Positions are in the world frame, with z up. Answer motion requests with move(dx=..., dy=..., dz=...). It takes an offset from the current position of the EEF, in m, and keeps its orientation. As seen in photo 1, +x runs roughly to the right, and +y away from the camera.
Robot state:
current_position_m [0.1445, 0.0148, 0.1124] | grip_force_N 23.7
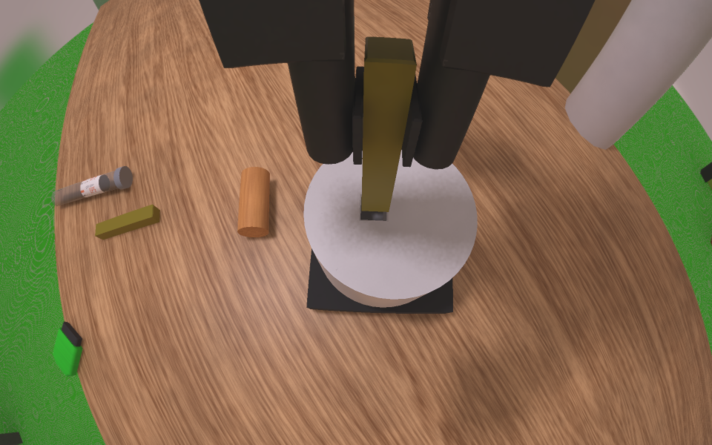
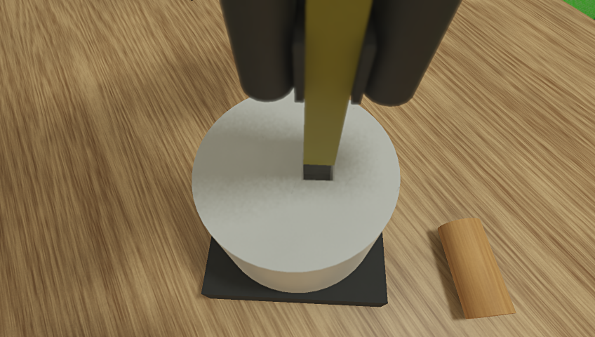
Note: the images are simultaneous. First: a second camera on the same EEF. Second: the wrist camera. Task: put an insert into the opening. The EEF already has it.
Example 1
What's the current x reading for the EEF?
0.1445 m
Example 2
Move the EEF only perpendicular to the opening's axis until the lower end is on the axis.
move(dx=0.0000, dy=0.0007, dz=0.0000)
